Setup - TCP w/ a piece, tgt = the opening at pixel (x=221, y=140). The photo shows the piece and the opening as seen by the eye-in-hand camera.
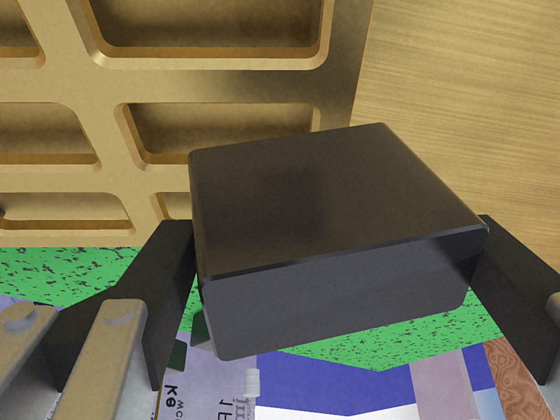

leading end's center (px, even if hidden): (292, 174)
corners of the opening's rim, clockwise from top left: (117, 107), (314, 108), (308, 168), (142, 168)
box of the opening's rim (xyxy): [117, 107, 314, 168]
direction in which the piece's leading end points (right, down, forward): [-0.22, -0.59, 0.78]

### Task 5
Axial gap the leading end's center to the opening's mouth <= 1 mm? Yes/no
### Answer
no
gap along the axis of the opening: 16 mm
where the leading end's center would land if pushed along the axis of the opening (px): (290, 135)

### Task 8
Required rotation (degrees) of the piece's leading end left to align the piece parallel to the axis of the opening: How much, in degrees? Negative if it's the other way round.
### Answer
-11

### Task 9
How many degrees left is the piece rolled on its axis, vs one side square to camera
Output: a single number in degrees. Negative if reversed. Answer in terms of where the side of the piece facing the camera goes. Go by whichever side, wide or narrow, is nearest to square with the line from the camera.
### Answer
-19

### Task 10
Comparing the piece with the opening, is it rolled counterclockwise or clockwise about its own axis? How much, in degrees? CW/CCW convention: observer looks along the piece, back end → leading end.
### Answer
1° counterclockwise

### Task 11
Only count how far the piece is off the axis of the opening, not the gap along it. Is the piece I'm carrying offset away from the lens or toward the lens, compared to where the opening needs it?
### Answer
It's offset toward the lens.

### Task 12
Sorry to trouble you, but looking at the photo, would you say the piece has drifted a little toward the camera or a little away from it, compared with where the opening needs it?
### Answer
toward

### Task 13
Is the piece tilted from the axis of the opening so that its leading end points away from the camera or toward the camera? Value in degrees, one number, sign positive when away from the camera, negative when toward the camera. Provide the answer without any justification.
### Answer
18
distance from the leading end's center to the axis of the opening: 22 mm
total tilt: 21°
